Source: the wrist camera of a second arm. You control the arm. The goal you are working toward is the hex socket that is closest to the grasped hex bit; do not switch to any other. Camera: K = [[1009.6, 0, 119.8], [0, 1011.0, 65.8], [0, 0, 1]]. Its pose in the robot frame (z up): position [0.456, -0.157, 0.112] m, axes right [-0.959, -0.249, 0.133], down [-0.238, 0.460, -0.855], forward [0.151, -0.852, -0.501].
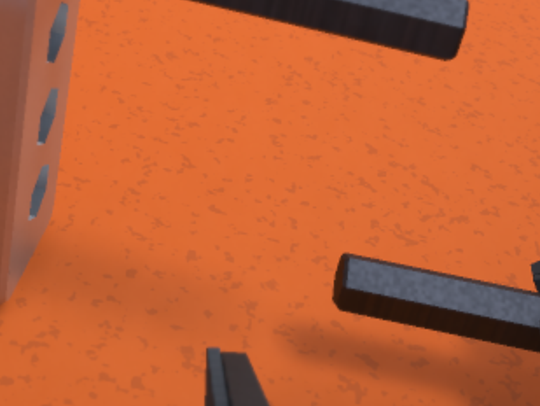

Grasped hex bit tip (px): (338, 280)
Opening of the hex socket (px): (39, 192)
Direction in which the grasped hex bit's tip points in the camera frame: [-0.98, -0.19, 0.07]
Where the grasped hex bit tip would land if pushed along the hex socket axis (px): (37, 198)
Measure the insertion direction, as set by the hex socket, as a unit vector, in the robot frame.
[1.00, 0.00, 0.00]
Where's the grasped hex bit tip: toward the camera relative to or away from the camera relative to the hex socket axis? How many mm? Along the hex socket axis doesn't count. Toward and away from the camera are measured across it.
Away, 0.4 mm
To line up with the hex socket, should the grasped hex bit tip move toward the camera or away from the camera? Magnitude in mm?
Toward, 0.4 mm
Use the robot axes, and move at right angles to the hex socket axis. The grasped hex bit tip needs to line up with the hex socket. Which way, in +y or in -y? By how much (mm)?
-y, 0.3 mm
